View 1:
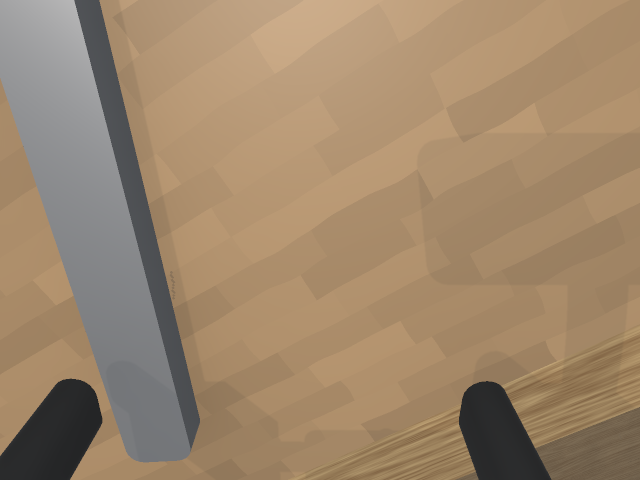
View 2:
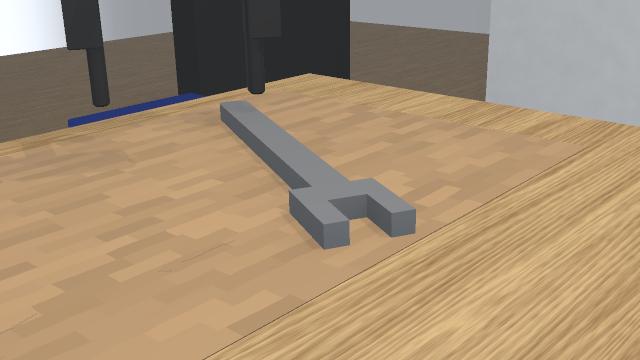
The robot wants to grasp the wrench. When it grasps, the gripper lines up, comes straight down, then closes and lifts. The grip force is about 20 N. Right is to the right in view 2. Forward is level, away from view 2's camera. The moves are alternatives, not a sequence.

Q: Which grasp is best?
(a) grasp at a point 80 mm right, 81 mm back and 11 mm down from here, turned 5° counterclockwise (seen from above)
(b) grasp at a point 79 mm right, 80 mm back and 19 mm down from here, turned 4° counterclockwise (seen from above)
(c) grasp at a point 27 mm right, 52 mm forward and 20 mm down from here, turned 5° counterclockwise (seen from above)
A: (b)

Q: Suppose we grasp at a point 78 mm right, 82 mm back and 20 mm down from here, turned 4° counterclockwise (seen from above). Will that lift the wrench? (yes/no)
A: yes

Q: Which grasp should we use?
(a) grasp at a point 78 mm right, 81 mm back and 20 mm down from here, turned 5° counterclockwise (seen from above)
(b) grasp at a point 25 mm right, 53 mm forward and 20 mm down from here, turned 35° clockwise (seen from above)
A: (a)

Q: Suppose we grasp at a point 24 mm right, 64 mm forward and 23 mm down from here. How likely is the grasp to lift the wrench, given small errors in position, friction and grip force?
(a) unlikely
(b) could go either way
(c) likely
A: a

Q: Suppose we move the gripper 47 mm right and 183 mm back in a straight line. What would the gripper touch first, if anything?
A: Nothing

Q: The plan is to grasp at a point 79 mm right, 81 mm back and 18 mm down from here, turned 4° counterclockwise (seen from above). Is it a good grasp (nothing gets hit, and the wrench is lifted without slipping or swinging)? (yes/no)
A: yes
